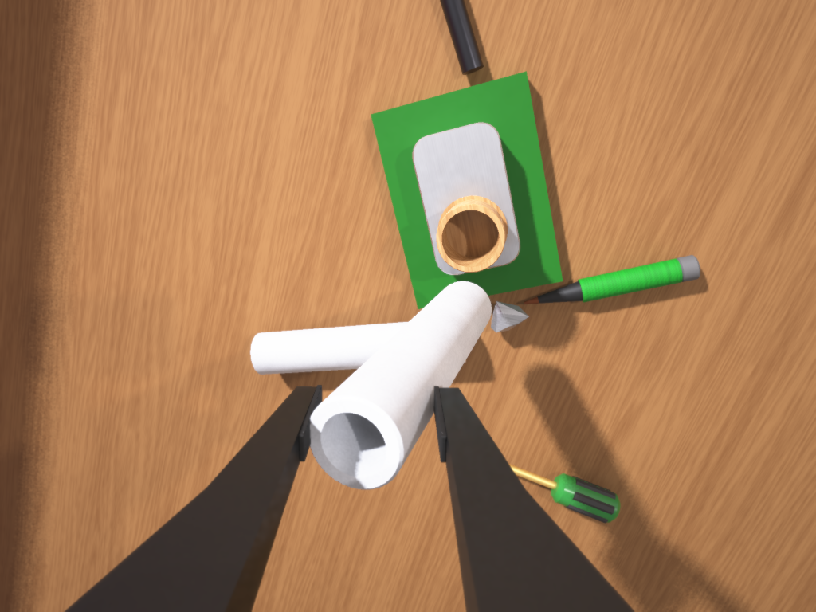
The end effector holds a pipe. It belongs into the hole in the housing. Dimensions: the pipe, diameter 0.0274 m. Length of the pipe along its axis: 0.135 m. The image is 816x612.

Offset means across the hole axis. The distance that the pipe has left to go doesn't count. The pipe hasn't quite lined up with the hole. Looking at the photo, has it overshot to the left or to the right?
It has overshot to the left.
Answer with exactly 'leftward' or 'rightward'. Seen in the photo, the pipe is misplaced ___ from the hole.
leftward
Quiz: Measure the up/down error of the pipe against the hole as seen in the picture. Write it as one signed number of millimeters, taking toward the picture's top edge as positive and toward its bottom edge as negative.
-33.8 mm
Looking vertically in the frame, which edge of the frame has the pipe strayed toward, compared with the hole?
The bottom edge
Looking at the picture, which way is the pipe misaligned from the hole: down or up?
Down
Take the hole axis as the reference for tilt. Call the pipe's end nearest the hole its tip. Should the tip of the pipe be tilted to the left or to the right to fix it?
The tip should be tilted to the left.
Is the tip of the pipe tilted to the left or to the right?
The tip is tilted to the right.
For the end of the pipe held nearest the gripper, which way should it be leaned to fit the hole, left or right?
right
